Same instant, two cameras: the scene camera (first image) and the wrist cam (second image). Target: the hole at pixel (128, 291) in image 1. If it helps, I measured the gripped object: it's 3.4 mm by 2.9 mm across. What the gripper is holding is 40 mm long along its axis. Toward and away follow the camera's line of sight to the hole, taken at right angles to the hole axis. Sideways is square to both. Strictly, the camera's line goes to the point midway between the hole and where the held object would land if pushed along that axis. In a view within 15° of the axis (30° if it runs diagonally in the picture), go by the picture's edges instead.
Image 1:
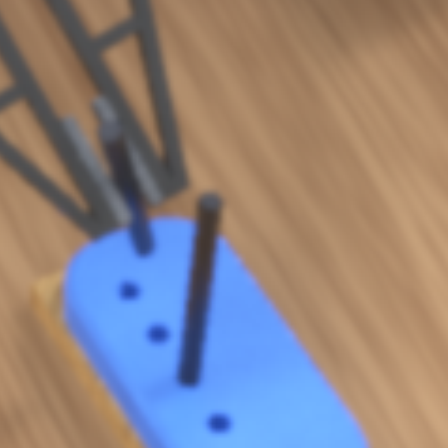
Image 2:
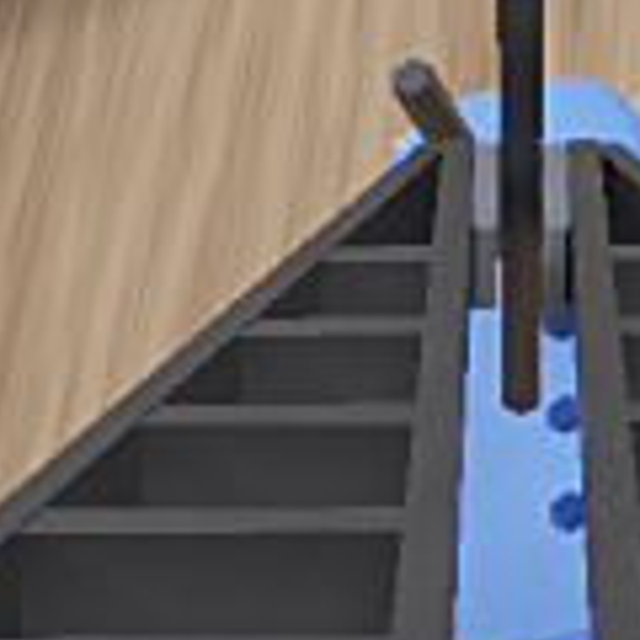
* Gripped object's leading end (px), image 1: (144, 247)
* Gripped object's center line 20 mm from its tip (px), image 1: (127, 191)
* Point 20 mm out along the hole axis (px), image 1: (138, 193)
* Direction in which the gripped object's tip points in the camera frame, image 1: [0.06, 0.34, 0.94]
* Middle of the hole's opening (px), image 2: (570, 511)
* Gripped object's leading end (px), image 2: (521, 400)
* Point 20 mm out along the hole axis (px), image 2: (486, 393)
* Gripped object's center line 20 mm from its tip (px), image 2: (520, 204)
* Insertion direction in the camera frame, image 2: [0.31, 0.60, 0.73]
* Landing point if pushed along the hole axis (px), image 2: (572, 473)
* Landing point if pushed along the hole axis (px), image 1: (138, 308)

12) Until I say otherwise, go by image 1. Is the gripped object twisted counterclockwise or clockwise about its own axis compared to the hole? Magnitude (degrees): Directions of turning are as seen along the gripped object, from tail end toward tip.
Unclear from this view: probably between 2 degrees clockwise and 30 degrees counterclockwise. I'd look again from closer, or from another side.

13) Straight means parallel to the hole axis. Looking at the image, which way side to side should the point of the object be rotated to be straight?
Left

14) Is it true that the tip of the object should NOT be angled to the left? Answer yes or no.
no

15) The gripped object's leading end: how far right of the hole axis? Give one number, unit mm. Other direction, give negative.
1.5

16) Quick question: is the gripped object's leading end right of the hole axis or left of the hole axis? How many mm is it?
1.5 mm right

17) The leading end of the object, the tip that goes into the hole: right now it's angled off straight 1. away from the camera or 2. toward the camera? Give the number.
1

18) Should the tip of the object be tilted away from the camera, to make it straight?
No

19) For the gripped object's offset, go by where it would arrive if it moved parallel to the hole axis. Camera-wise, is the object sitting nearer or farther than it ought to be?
nearer

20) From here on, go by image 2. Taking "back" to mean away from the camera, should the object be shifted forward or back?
forward

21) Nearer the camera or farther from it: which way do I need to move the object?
Nearer the camera.
